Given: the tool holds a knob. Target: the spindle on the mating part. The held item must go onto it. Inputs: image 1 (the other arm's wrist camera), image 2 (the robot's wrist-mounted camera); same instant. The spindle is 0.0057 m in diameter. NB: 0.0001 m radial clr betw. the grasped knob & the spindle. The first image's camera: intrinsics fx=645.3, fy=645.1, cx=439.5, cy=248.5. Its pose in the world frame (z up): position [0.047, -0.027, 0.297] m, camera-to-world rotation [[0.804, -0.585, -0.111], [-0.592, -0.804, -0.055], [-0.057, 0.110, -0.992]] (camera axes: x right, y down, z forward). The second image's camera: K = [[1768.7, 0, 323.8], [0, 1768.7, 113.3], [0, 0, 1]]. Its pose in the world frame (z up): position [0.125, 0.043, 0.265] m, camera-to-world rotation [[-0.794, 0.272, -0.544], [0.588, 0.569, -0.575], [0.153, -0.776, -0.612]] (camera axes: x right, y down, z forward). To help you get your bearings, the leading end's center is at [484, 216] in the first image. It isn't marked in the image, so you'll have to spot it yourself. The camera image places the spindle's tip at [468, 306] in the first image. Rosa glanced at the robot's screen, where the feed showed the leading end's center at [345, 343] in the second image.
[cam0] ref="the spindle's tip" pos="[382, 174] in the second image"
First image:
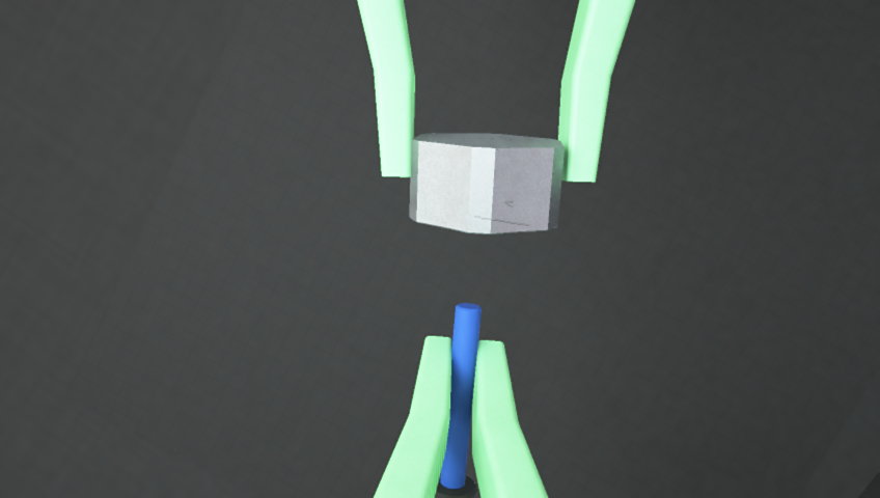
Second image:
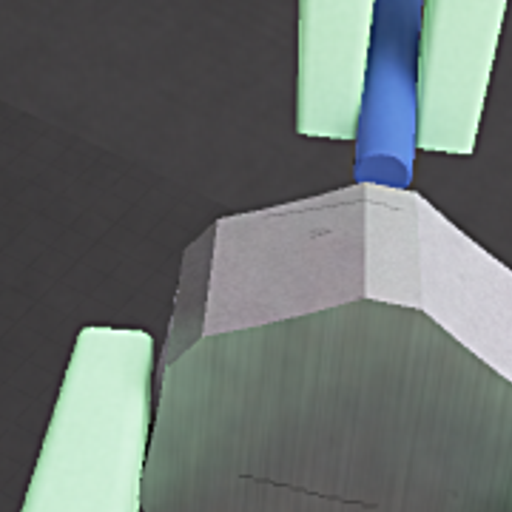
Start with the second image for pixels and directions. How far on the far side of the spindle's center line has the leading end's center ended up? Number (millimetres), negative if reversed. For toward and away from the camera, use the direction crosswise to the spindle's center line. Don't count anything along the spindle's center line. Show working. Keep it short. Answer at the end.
The second image: leading end at [345, 343], spindle at [382, 174]
The first image: leading end at [484, 216], spindle at [468, 306]
Let g be the gap along the axis, d the offset away from the second image's camera, and s the offset to the right in the second image
s ≈ -2.1 mm
In the second image it looks 15.2 mm out along the axis: 0.6 g + 0.8 d + 0.01 s = 15.2
In the first image it looks 20.1 mm out along the axis: 0.97 g + 0.25 d - 0.03 s = 20.1
Solving: g = 19.5 mm, d = 4.4 mm
Answer: +4.4

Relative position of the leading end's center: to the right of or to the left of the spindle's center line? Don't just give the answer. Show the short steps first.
Leading end at [345, 343], spindle at [382, 174]
Gap along the axis ≈ 19.5 mm
Pushed straight on, it lands at [357, 209]
Its miss has a component of 21.9 px to the left
Scale that way ≈ 10.25 px/mm
Offset = 21.9 / 10.25 = 2.1 mm
Answer: left

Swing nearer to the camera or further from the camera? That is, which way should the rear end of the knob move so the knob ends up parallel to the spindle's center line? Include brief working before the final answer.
If it were straight, the knob would be seen about 42° from end-on
It's seen about 37° from end-on
Its rear end leans 42 - 37 = 5° nearer to the camera, so its leading end points further from the camera
Answer: further
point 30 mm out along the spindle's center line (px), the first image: [481, 169]
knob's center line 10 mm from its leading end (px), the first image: [486, 172]
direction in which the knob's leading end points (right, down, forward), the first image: [-0.04, 0.97, 0.26]
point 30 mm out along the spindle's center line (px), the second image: [365, 389]
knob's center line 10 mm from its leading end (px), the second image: [343, 414]
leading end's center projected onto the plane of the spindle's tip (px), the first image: [476, 301]

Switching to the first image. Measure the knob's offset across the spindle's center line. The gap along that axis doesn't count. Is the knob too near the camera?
No
